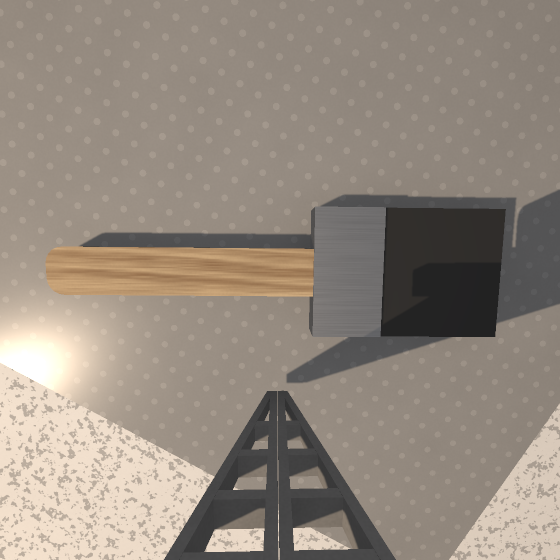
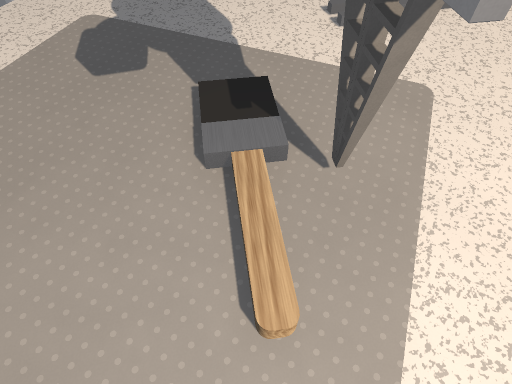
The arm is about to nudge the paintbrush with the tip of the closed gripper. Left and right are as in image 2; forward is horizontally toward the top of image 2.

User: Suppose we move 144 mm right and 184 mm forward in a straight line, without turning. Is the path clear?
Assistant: Yes
